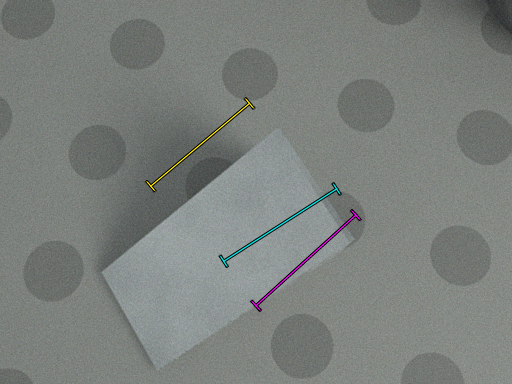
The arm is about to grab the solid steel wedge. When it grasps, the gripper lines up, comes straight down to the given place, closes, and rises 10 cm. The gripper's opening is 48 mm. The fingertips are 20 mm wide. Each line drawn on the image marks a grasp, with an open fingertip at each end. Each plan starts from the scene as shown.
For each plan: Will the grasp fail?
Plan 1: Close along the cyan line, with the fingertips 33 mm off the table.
Yes.
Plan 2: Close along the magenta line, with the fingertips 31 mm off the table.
Yes.
